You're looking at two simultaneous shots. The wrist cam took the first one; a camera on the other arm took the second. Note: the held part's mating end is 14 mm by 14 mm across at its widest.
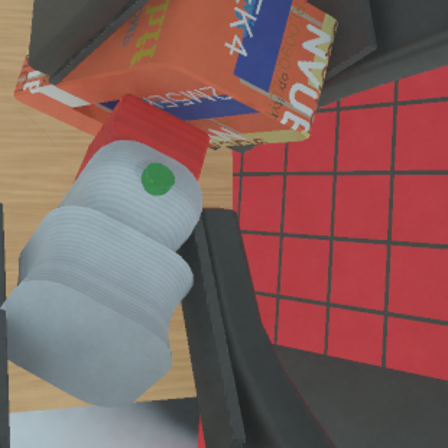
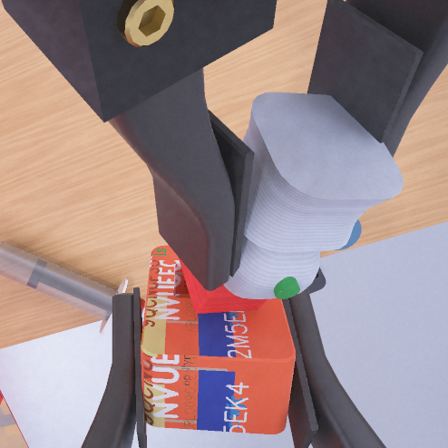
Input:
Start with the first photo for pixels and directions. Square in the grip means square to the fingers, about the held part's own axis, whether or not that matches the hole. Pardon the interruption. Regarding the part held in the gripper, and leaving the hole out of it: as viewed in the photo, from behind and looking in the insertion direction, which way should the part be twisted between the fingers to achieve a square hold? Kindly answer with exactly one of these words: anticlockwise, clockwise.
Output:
anticlockwise

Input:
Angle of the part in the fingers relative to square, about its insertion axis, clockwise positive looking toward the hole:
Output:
+22°

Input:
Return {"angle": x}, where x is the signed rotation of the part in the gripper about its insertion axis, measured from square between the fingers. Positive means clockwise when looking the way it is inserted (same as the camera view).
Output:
{"angle": 22}

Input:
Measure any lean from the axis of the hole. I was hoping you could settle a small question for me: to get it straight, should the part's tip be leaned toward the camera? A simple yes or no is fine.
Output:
Yes

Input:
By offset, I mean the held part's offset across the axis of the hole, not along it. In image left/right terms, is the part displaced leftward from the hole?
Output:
No

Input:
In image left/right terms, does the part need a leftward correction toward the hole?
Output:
Yes

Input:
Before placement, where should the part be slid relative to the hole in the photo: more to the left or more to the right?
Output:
It should be slid more to the left.

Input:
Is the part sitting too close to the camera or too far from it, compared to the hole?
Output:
Too close

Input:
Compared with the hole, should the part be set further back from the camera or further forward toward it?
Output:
Further back

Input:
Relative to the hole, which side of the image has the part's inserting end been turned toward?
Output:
Right

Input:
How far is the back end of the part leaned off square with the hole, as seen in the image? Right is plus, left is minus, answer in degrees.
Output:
-3°

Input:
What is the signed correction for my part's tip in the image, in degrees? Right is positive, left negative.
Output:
-3°

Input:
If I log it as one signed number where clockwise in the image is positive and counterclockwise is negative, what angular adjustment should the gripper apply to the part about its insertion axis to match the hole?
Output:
21°

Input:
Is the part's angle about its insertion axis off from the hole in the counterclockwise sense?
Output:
Yes.
